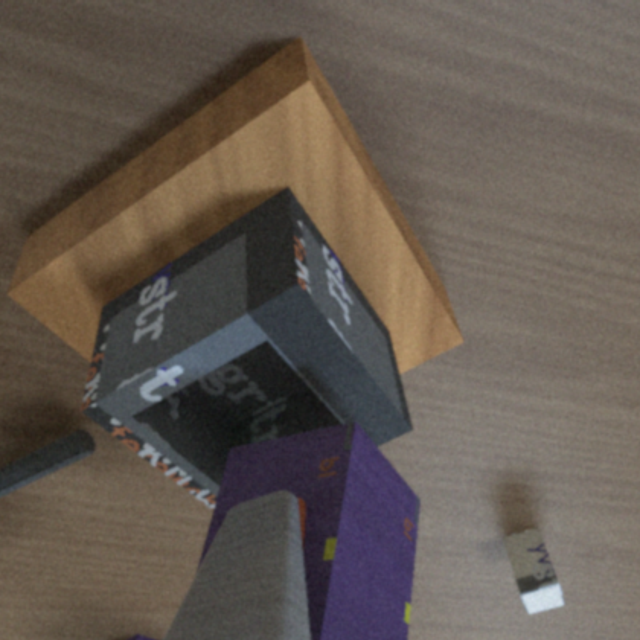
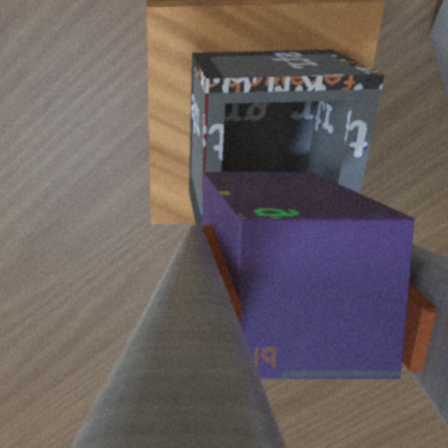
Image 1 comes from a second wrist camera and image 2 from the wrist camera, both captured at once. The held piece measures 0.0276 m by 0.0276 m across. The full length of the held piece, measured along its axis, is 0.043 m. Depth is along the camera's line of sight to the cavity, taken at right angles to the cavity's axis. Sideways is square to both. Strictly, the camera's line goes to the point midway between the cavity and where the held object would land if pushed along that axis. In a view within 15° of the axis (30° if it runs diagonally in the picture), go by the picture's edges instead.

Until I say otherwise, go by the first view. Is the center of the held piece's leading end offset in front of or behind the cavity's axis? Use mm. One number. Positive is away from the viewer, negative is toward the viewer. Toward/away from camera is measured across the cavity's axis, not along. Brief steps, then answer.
The first view: leading end at [327, 473], cavity at [248, 428]
The second view: leading end at [255, 224], cavity at [282, 159]
Let g be the gap along the axis, d the offset away from the first view's camera, and s the offset to the right in the first view
s ≈ 15.3 mm
In the first view it looks 9.1 mm out along the axis: 0.72 g + 0.69 d - 0.05 s = 9.1
In the second view it looks 10.4 mm out along the axis: 0.5 g - 0.8 d + 0.34 s = 10.4
Solving: g = 12.5 mm, d = 1.3 mm
=> 1.3
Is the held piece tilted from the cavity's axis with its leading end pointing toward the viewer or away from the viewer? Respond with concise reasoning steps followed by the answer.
If it were straight, the held piece would be seen about 50° from end-on
It's seen about 59° from end-on
Its back end leans 59 - 50 = 9° away from the viewer, so its leading end points toward the viewer
=> toward
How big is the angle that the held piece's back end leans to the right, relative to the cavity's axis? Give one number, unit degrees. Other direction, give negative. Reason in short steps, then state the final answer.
Leading end at [327, 473]
20 mm back along its center line: [310, 566]
If it were straight, that would be at [338, 559]
The difference has a component of 27.3 px to the left
At about 5.58 px/mm, that's 27.3 / 5.58 = 4.9 mm
Its back end leans asin(4.9 / 20) = 14° that way, so its leading end points to the right
=> -14
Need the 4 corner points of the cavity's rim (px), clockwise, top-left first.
[130, 416], [267, 339], [356, 438], [233, 497]
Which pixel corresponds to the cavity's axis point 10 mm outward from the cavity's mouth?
[248, 464]
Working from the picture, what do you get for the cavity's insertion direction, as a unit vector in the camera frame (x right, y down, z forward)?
[-0.10, -0.76, 0.64]
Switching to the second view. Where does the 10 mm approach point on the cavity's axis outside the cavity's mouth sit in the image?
[293, 176]
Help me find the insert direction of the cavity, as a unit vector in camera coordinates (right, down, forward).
[0.00, -0.41, 0.91]
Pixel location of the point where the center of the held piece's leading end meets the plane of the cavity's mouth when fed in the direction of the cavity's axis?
[245, 200]
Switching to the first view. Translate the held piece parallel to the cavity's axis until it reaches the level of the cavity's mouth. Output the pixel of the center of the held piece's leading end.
[322, 427]
